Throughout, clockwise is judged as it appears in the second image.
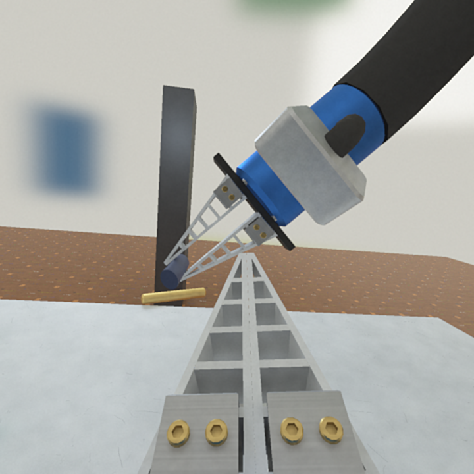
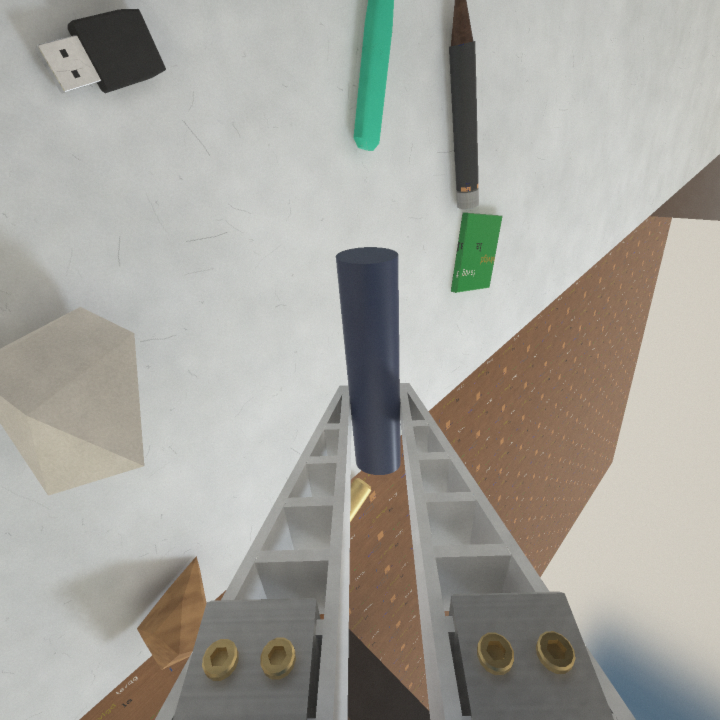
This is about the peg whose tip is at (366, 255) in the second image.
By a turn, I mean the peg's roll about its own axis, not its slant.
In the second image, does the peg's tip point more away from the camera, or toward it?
toward

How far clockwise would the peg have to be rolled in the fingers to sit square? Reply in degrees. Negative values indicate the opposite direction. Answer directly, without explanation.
-7.8

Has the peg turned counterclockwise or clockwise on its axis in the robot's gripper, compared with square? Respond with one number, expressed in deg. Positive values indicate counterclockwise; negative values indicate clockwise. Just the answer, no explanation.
-7.8
